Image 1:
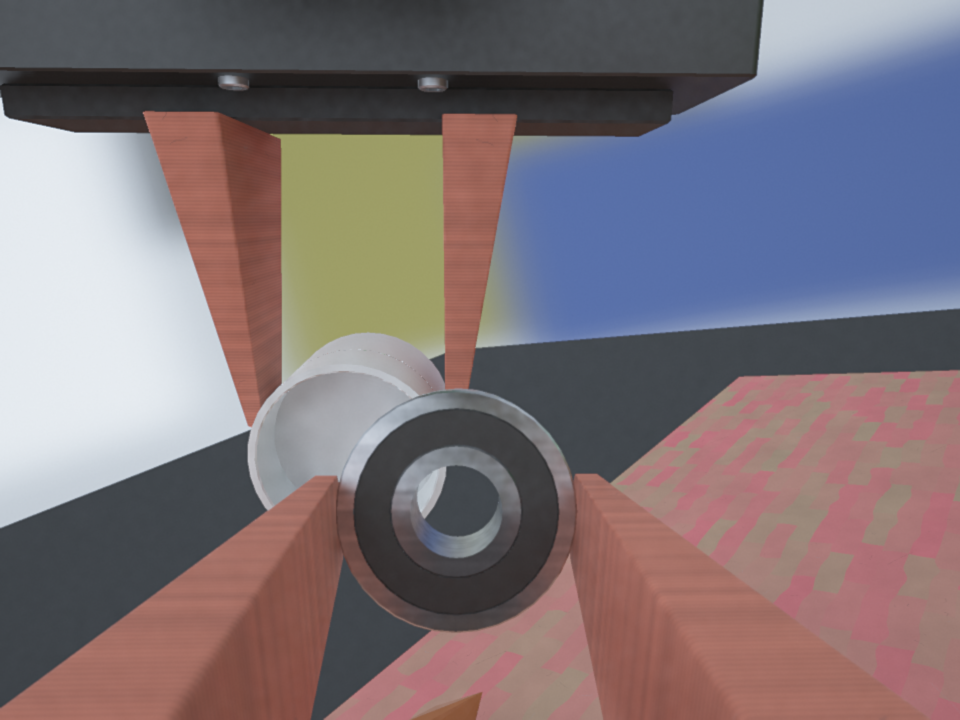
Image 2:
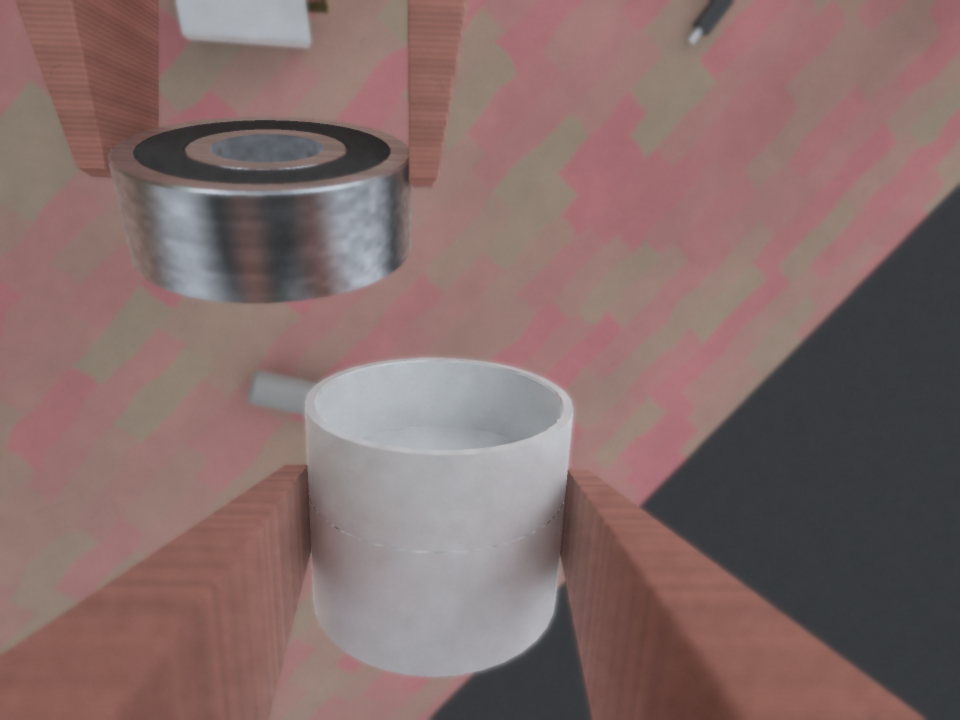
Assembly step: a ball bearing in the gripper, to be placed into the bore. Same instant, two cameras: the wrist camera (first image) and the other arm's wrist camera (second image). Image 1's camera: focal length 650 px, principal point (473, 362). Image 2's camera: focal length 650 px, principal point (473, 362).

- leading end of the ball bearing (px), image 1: (458, 495)
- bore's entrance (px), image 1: (347, 460)
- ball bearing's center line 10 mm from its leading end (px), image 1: (456, 508)
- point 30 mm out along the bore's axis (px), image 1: (312, 535)
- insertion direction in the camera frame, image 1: [-0.01, -0.23, 0.97]
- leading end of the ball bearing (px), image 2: (278, 243)
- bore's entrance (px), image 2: (440, 396)
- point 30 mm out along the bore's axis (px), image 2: (445, 183)
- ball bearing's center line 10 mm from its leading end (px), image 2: (269, 165)
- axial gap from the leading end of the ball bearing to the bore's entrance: 0.0218 m
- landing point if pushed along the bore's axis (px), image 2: (286, 400)
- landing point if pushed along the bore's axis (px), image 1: (459, 447)

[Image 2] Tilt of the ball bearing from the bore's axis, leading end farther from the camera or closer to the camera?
farther

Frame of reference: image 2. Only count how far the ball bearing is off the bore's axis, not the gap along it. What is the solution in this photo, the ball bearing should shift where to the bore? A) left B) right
B

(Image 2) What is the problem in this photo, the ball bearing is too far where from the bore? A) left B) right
A

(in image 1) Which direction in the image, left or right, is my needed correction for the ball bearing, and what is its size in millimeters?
Left, 20.2 mm

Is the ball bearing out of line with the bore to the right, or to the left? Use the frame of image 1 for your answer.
right

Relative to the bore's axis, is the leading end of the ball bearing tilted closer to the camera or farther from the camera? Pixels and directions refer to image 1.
farther

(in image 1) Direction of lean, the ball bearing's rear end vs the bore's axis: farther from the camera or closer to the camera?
closer
